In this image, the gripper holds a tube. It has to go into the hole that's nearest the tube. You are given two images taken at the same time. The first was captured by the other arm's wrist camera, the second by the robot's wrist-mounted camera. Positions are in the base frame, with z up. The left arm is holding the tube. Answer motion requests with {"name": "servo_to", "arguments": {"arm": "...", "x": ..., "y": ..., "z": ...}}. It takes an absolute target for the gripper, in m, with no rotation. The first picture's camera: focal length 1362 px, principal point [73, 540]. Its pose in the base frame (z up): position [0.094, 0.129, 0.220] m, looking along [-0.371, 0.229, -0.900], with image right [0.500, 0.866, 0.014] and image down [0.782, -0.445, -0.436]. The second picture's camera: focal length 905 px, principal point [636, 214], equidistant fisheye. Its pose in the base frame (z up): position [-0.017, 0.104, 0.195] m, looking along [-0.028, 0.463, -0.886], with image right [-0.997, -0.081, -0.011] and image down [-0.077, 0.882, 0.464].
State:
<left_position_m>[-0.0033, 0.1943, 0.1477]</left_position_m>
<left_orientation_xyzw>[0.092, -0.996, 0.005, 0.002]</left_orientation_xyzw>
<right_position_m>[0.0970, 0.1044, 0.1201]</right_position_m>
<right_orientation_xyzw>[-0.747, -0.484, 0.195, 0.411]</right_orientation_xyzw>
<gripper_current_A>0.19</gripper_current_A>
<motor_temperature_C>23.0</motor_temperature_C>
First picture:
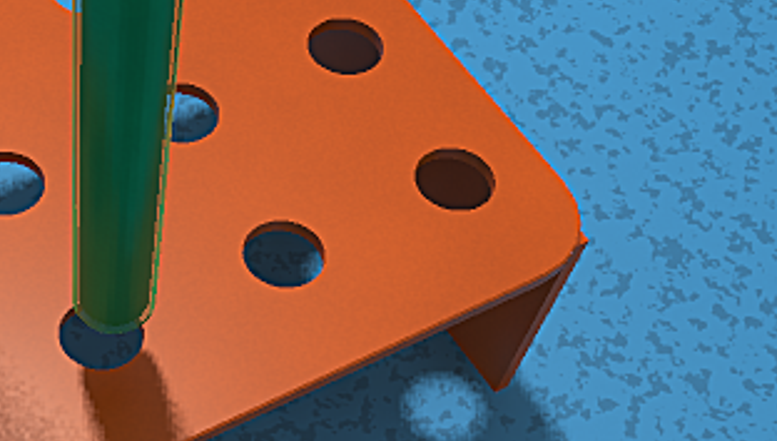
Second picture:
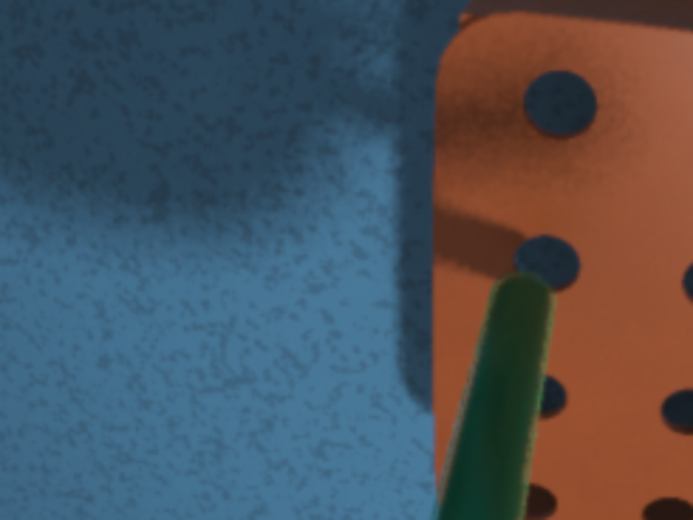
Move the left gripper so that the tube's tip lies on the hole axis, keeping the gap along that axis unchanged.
{"name": "servo_to", "arguments": {"arm": "left", "x": -0.0064, "y": 0.1945, "z": 0.1477}}

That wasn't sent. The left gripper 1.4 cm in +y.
{"name": "servo_to", "arguments": {"arm": "left", "x": -0.0033, "y": 0.2083, "z": 0.1477}}
